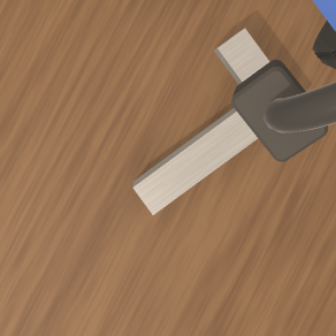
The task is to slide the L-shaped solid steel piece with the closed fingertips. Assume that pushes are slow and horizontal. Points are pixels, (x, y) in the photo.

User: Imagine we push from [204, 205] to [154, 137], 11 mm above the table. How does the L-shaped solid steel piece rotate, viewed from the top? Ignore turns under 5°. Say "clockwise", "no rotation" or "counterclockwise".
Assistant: clockwise
